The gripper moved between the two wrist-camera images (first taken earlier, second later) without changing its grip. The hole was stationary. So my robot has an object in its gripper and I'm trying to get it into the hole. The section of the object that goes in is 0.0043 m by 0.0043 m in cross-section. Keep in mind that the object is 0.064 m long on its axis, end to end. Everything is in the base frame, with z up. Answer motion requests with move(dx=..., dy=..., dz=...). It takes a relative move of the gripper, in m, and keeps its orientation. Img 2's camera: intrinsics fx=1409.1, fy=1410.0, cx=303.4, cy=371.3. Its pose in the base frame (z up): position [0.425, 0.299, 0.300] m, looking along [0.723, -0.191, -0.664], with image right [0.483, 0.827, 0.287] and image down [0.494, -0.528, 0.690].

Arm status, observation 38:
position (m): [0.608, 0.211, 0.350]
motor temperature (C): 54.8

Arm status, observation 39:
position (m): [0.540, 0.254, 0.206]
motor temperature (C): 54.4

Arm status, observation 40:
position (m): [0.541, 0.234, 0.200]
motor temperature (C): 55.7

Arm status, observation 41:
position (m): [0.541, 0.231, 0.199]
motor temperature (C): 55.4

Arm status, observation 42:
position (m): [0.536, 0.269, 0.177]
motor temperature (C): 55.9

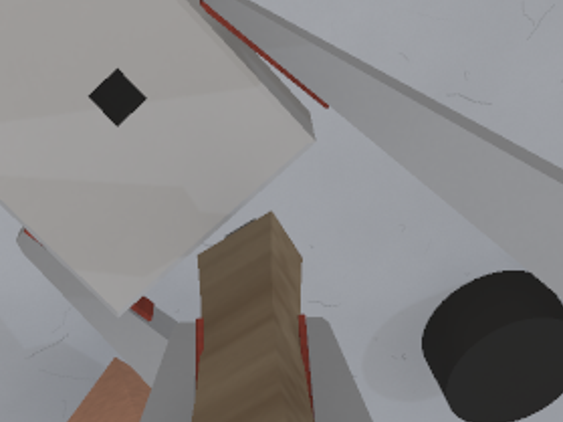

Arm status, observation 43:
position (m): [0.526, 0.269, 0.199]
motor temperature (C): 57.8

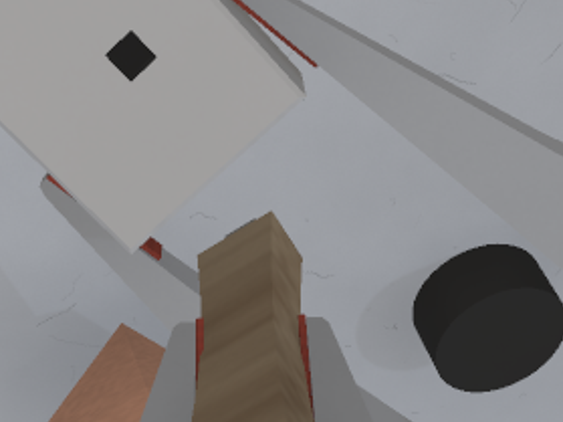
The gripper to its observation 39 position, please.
move(dx=0.014, dy=-0.015, dz=0.007)
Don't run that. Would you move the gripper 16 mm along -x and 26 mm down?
move(dx=-0.016, dy=0.000, dz=-0.026)
